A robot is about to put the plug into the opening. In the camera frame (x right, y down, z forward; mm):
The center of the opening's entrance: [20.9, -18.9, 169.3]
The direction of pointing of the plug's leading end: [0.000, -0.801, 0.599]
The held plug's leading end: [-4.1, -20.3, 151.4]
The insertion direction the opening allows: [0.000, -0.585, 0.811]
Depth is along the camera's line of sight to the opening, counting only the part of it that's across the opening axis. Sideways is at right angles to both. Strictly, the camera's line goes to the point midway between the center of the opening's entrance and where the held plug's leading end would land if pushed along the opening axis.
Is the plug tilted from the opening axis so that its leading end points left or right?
Right

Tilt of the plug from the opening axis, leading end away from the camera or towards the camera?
Towards

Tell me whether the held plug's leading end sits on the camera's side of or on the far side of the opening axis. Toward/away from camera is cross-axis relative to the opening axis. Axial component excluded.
Camera's side

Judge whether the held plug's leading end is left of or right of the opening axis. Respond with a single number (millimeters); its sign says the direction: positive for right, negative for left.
-23.6
